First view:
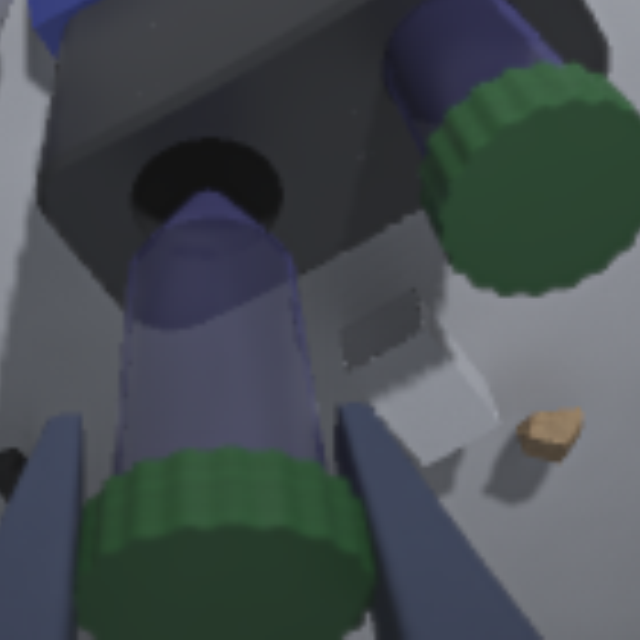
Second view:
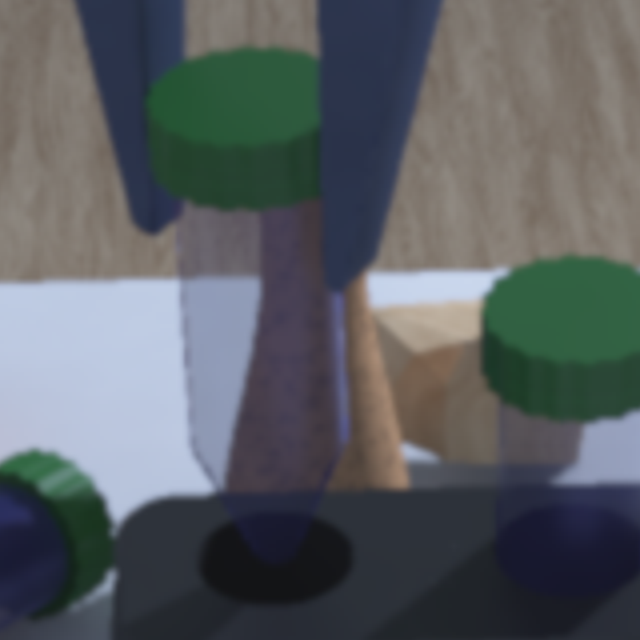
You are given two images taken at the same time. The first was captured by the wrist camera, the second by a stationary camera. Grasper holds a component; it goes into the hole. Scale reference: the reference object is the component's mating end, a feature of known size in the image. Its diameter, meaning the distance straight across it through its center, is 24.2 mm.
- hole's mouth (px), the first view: (206,200)
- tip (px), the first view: (208,205)
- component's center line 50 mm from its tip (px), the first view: (216,409)
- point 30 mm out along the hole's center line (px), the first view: (219,309)
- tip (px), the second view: (275,552)
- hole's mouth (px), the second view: (275,558)
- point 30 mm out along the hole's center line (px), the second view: (272,400)
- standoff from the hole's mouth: 1 mm
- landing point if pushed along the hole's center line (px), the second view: (275,559)
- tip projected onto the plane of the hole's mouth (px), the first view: (208,201)
